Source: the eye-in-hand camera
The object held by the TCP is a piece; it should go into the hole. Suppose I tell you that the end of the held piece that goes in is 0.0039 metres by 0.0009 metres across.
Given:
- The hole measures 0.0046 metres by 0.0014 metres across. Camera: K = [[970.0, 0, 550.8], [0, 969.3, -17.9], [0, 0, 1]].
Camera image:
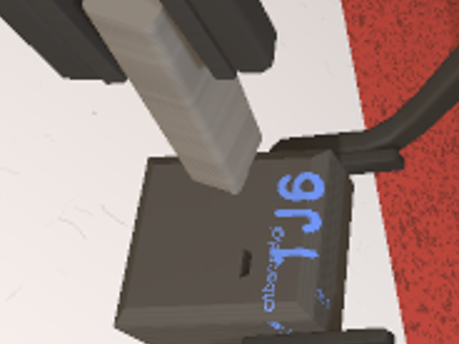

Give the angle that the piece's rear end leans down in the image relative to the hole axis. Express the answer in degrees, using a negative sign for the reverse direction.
+1
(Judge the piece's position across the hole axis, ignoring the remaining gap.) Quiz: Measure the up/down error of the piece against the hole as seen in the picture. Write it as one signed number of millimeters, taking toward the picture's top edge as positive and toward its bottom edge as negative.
+7.5 mm
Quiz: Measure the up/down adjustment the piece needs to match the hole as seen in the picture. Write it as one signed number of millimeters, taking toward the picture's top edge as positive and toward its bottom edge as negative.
-7.5 mm
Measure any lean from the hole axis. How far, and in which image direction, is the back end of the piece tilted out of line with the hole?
9° to the right
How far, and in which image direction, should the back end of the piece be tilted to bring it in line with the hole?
9° to the left
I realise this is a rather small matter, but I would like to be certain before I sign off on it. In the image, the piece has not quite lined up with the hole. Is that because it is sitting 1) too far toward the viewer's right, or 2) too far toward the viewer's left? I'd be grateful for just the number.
1
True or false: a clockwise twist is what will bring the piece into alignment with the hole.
False
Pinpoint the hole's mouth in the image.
(246, 263)
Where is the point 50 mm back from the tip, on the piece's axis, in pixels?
(156, 17)
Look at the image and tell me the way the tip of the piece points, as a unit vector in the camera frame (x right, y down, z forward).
[-0.10, 0.51, 0.86]
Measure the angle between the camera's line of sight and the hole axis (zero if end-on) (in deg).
25°
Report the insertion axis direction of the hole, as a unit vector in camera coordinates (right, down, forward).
[0.06, 0.52, 0.85]
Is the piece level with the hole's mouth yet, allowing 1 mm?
no
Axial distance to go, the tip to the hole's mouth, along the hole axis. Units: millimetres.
14.5 mm
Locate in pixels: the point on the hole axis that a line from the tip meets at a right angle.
(212, 234)
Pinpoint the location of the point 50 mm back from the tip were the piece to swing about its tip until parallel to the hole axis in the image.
(76, 10)
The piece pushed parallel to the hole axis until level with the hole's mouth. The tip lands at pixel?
(271, 214)
